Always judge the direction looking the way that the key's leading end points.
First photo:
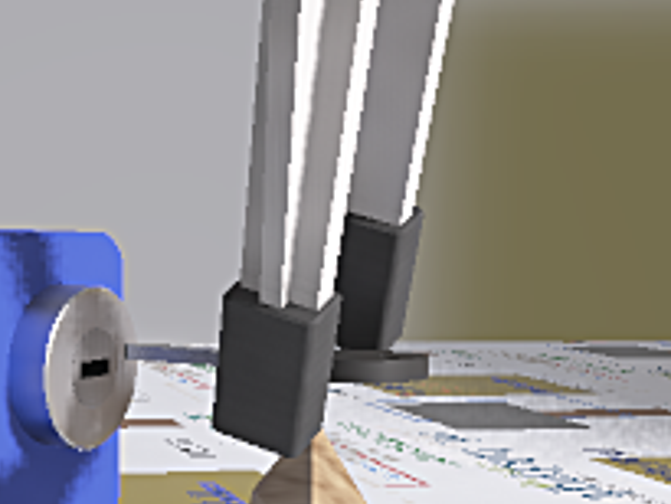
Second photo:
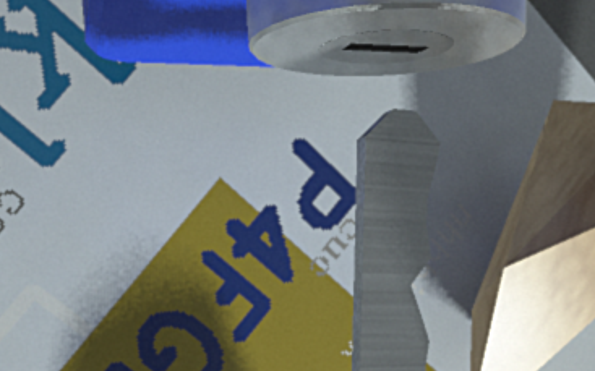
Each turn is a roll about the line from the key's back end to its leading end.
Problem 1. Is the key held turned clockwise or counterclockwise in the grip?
Clockwise
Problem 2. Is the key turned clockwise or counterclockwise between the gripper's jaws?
Clockwise
